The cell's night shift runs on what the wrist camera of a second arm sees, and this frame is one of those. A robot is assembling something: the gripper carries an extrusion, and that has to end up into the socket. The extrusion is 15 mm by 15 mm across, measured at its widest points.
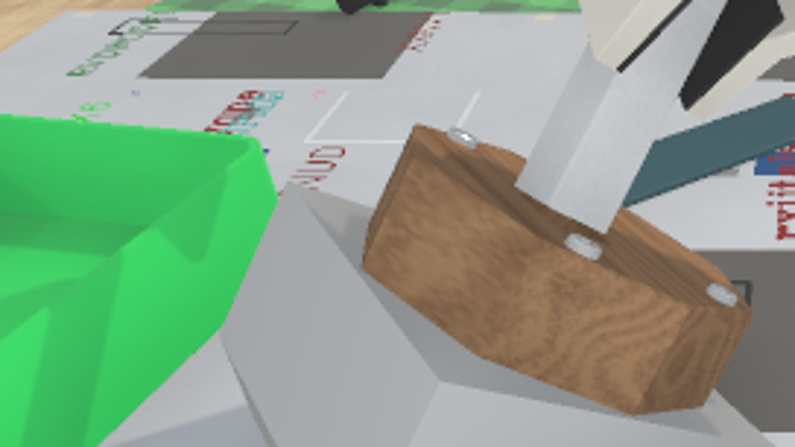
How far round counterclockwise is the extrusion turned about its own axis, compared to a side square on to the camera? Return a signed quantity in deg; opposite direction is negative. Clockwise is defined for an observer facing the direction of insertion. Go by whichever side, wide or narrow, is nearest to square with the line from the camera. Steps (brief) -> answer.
Across its tip, its midline runs from (530, 195) to (588, 224)
Square to the camera, that would run from (525, 192) to (593, 228)
So it's rolled about 33° counterclockwise
Answer: +33
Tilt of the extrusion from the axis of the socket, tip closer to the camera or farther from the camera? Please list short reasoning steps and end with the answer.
If it were straight, the extrusion would be seen about 80° from end-on
It's seen about 88° from end-on
Its back end leans 88 - 80 = 8° farther from the camera, so its tip points closer to the camera
Answer: Closer
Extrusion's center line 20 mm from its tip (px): (606, 121)
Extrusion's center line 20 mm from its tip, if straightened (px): (605, 120)
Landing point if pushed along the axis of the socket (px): (556, 216)
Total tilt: 8°
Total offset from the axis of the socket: 3.7 mm
